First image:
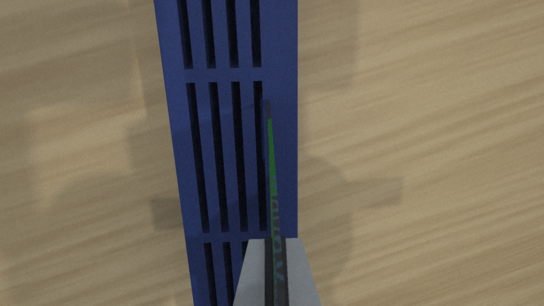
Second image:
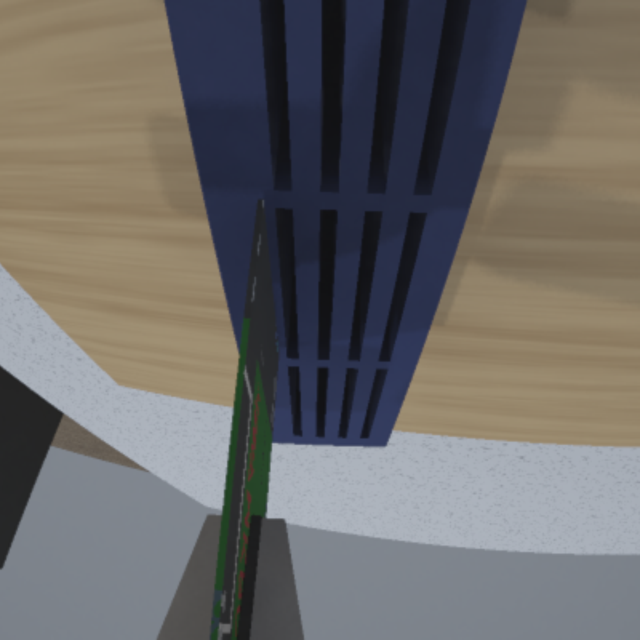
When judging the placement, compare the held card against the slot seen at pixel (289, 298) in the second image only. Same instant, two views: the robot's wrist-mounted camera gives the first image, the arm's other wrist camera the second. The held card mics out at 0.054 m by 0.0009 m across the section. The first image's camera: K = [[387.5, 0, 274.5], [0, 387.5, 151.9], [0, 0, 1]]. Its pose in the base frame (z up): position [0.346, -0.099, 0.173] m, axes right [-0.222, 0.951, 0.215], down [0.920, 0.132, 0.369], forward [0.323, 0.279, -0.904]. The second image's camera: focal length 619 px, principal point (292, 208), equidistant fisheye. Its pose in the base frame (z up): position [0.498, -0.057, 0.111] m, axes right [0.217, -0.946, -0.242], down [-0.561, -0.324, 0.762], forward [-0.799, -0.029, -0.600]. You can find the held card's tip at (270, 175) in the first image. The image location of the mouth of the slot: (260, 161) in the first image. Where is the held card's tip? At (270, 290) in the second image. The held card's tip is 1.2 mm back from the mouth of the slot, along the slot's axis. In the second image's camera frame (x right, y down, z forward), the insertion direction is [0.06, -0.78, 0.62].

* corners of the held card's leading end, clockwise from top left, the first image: (267, 103), (270, 103), (273, 238), (271, 238)
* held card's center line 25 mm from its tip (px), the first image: (272, 214)
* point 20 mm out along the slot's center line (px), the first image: (260, 189)
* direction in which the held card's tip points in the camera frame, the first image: [-0.03, -0.38, 0.92]
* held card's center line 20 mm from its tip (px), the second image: (261, 390)
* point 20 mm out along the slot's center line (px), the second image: (282, 395)
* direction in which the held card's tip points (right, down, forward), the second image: [0.06, -0.78, 0.62]
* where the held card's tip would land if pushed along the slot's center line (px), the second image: (271, 284)
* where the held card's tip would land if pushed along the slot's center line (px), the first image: (270, 174)
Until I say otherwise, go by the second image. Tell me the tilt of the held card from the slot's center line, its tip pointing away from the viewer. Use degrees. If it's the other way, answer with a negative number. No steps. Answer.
0.0
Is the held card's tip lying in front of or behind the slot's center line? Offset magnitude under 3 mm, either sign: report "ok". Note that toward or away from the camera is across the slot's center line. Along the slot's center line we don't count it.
in front
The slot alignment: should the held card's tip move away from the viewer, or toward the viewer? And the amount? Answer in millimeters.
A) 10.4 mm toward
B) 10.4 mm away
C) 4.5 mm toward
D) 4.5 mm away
D
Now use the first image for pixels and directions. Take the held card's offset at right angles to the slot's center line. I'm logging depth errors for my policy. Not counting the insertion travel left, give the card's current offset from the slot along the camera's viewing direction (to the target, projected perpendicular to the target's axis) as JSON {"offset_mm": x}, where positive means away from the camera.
{"offset_mm": 4.8}
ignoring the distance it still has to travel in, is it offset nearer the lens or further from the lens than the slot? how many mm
further from the lens, 4.8 mm
